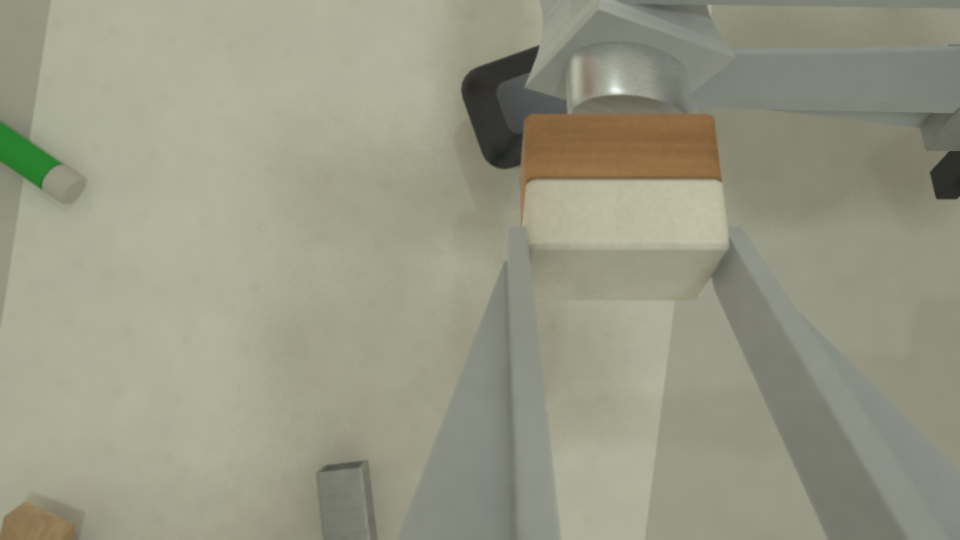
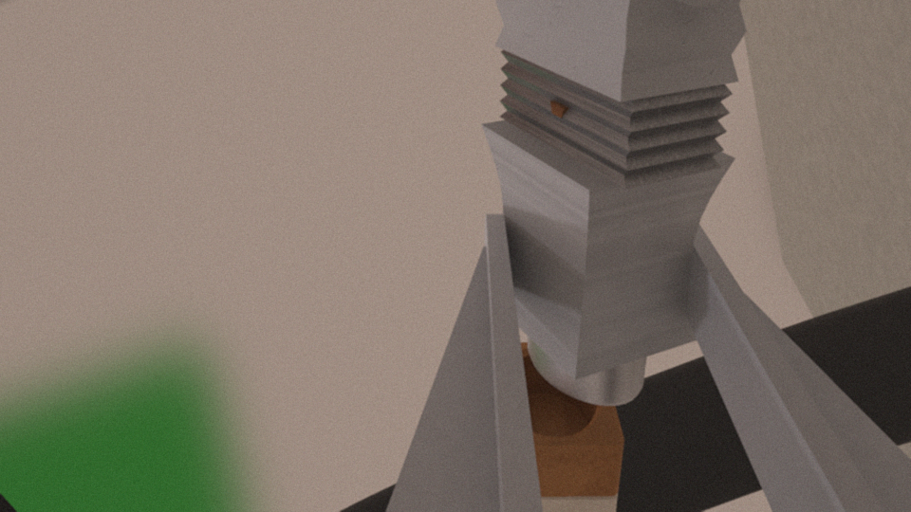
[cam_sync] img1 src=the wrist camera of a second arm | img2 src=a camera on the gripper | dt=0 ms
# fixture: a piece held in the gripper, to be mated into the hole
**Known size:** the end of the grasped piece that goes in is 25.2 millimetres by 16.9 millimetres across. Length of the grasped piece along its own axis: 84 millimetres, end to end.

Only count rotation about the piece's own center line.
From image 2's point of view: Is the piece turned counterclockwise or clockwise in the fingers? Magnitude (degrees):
27° counterclockwise

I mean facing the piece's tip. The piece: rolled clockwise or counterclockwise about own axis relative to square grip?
clockwise

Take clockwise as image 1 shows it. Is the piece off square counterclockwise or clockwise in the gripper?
clockwise

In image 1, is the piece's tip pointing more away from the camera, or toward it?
toward
